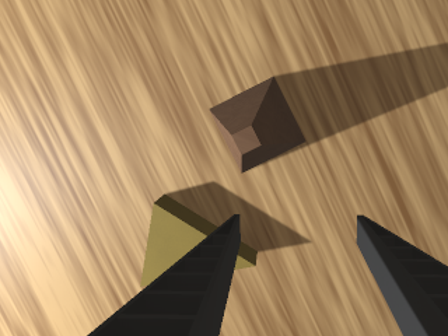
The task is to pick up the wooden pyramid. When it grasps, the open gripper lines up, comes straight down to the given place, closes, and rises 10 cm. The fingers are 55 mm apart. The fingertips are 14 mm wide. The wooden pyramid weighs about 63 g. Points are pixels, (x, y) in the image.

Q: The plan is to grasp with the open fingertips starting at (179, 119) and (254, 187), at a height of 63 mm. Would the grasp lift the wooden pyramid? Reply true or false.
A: false
